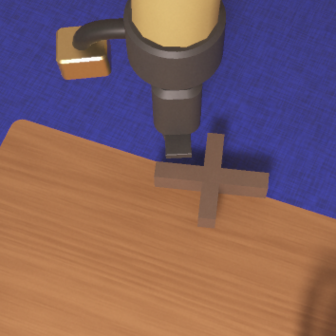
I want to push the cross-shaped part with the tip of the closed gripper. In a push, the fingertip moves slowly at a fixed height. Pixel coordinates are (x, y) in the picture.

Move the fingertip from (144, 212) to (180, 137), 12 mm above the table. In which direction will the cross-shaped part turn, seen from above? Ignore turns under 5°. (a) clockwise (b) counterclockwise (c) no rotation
a
